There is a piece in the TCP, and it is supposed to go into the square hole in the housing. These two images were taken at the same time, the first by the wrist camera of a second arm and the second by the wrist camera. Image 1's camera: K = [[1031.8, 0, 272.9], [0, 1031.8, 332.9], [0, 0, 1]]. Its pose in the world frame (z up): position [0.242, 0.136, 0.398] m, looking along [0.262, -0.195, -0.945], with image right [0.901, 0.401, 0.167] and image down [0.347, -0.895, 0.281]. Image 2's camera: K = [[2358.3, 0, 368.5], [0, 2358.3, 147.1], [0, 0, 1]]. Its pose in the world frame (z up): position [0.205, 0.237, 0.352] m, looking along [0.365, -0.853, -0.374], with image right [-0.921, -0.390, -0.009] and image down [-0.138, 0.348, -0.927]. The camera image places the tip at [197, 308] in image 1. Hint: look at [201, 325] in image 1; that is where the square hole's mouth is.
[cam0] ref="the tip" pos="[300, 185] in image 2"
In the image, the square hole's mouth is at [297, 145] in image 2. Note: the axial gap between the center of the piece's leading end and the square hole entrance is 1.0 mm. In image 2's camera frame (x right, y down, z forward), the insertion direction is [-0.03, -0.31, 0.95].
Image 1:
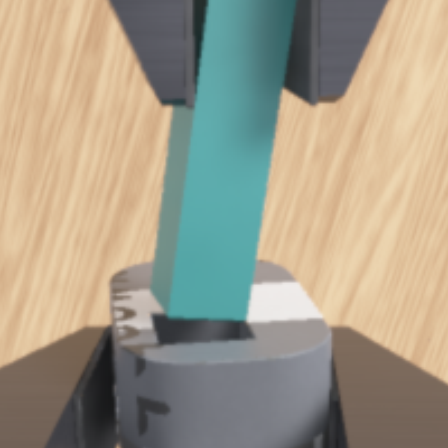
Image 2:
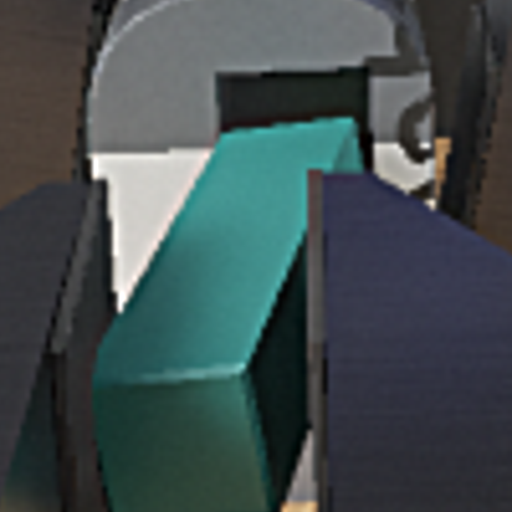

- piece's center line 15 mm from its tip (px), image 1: [216, 164]
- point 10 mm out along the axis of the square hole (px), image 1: [198, 229]
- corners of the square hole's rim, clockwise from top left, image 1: [151, 313], [239, 308], [254, 338], [158, 344]
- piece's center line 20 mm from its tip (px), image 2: [243, 311]
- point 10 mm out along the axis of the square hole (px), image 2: [296, 198]
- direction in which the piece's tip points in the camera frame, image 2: [0.13, -0.33, 0.94]
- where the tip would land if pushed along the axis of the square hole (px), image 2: [300, 180]
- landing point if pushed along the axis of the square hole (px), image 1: [197, 318]

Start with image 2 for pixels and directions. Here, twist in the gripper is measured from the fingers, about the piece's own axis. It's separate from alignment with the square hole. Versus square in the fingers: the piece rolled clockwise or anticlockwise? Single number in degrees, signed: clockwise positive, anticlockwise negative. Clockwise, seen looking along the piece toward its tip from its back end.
-8

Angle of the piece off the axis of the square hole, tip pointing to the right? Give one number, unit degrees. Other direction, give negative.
9

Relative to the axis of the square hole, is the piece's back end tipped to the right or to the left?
left

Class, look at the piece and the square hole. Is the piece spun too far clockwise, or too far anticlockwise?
anticlockwise

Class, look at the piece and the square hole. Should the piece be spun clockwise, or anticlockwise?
clockwise

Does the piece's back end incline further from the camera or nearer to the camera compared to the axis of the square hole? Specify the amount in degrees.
1 degree further

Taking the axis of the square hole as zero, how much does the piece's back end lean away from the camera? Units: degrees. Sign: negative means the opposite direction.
1

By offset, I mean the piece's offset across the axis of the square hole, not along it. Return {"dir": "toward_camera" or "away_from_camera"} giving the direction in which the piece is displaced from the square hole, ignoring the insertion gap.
{"dir": "away_from_camera"}

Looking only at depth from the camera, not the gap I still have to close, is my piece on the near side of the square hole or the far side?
It's on the far side.
